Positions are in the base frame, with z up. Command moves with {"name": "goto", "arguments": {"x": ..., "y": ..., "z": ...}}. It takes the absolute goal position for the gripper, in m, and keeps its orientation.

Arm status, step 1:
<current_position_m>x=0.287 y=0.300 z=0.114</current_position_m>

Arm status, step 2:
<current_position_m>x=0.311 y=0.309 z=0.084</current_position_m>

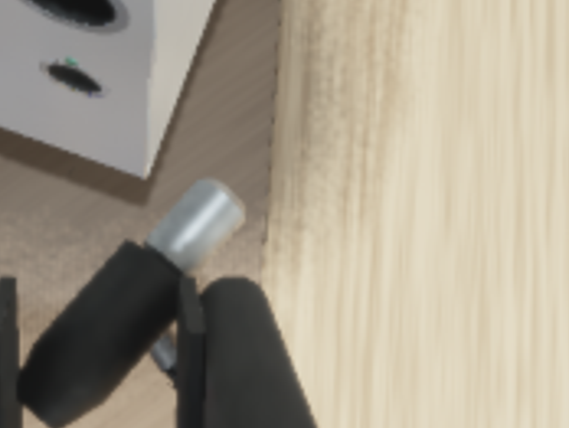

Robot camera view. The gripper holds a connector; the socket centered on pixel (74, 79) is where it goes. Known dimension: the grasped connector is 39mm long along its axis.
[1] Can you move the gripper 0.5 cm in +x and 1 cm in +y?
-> {"name": "goto", "arguments": {"x": 0.316, "y": 0.319, "z": 0.084}}
